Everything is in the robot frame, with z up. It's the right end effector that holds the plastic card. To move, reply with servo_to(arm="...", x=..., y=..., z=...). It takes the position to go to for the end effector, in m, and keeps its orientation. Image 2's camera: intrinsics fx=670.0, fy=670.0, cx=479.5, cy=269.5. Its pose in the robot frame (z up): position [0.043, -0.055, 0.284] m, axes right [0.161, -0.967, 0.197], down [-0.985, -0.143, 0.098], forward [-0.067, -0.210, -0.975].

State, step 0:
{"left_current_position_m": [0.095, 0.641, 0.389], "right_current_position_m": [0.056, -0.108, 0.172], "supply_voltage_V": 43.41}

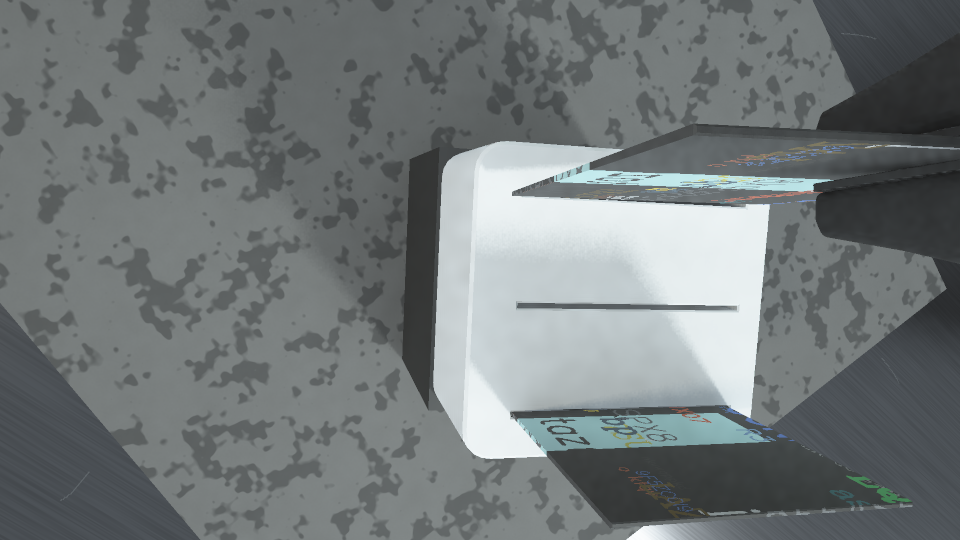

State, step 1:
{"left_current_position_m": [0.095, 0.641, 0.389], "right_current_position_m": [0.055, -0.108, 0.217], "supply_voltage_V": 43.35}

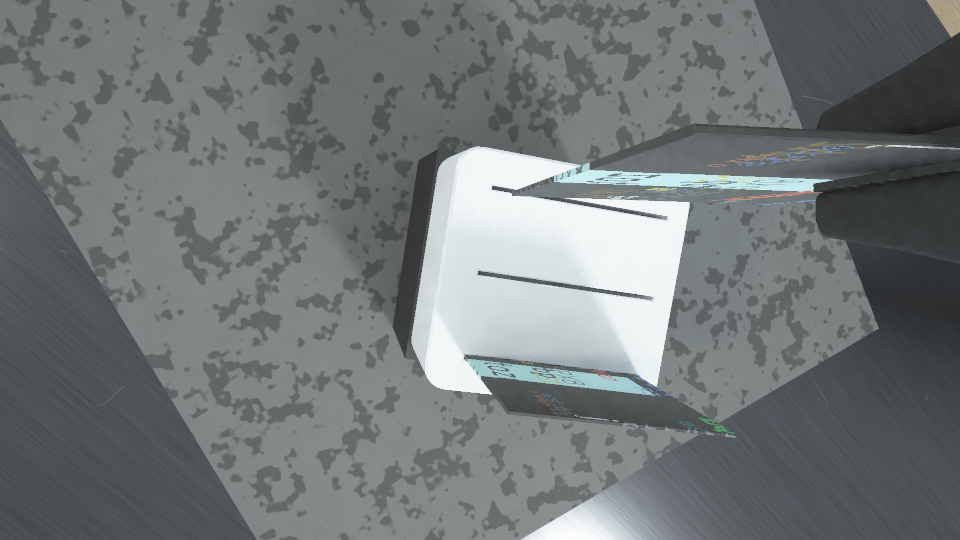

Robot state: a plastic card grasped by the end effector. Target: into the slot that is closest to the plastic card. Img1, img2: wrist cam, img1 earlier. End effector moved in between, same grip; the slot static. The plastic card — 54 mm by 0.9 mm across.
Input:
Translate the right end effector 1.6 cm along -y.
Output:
servo_to(arm="right", x=0.055, y=-0.124, z=0.217)

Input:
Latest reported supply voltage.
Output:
43.35 V
